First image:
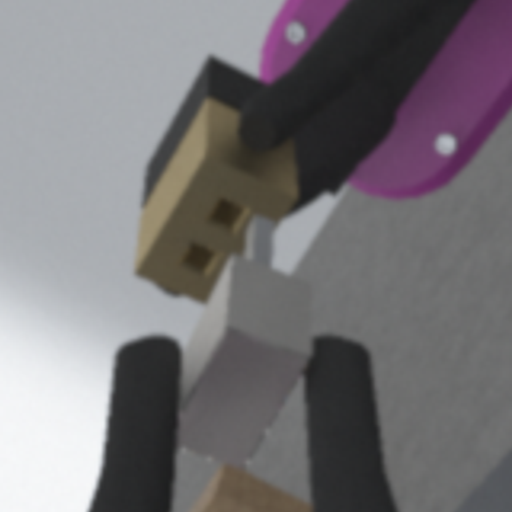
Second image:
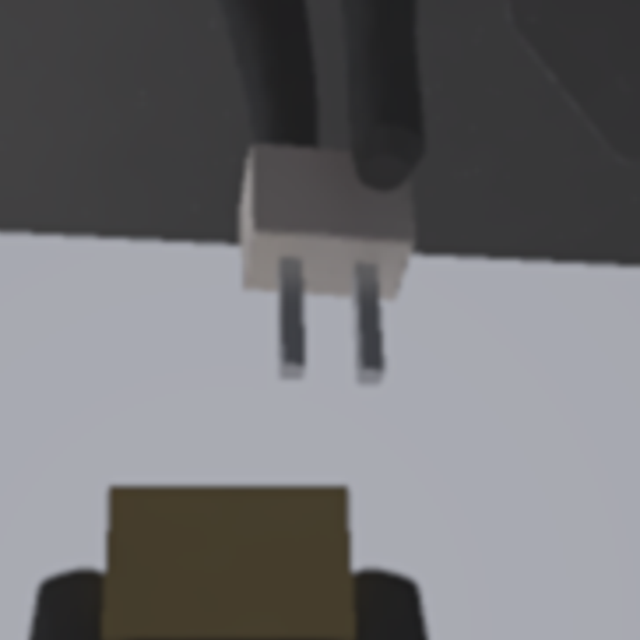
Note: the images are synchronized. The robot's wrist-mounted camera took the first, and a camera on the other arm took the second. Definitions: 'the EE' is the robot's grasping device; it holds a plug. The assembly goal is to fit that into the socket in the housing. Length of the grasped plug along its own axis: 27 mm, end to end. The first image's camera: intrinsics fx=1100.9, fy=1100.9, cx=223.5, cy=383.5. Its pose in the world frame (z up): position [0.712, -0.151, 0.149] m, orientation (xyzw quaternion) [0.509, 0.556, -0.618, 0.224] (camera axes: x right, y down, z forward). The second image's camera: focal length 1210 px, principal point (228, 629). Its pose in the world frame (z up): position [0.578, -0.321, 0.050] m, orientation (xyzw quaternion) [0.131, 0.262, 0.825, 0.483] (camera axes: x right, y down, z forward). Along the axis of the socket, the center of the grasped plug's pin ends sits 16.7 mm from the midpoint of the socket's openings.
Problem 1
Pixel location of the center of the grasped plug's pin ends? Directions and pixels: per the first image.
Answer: (247, 253)
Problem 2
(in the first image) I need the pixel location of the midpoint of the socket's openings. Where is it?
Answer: (213, 237)
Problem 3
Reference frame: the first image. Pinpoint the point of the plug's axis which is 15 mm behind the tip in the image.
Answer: (240, 331)
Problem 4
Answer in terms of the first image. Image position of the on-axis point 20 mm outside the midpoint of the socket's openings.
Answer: (210, 333)
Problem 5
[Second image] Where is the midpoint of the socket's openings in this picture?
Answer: (228, 519)
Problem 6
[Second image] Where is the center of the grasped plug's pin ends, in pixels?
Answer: (332, 374)
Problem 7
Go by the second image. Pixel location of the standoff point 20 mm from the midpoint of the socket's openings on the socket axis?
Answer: (228, 343)
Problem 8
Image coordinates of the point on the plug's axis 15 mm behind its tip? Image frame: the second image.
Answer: (326, 260)
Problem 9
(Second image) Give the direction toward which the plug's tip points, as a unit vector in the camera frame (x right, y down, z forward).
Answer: [0.00, 0.90, -0.44]
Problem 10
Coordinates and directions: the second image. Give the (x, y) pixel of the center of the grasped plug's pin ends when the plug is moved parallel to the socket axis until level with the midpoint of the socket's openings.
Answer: (337, 522)
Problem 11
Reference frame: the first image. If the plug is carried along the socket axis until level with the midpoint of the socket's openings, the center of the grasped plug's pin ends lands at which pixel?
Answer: (246, 176)
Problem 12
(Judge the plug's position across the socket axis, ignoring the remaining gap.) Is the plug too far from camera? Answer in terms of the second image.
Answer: Yes
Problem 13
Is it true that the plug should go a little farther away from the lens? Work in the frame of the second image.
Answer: No
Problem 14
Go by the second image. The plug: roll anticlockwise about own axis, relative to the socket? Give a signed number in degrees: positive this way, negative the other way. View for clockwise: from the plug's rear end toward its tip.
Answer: 6
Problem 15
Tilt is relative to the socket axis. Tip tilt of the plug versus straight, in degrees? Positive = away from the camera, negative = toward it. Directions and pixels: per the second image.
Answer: -3°
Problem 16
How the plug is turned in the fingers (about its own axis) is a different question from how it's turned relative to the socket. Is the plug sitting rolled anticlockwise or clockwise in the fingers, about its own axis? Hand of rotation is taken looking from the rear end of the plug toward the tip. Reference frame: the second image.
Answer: Clockwise
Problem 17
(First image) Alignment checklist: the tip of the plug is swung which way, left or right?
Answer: right
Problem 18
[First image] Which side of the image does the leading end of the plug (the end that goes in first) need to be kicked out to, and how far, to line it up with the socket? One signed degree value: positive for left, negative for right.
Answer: 3°
